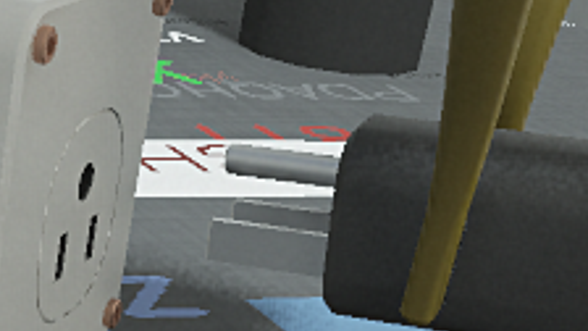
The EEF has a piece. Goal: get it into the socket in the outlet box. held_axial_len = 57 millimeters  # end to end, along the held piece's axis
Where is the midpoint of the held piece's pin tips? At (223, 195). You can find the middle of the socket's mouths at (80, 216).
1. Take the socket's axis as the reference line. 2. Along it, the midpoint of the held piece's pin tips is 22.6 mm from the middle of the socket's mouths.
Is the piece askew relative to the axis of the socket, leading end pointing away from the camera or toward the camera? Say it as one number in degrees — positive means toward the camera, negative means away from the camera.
0
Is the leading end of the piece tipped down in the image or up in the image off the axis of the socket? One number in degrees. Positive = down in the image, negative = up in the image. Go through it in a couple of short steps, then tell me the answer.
Leading end at (223, 195)
50 mm back along its center line: (563, 243)
If it were straight, that would be at (555, 274)
The difference has a component of 32.0 px up in the image
At about 7.17 px/mm, that's 32.0 / 7.17 = 4.5 mm
Its back end leans asin(4.5 / 50) = 5° that way, so its leading end points down in the image
Answer: 5
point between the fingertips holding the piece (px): (451, 263)
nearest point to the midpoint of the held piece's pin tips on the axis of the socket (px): (213, 250)
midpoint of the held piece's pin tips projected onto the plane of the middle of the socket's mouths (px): (88, 163)
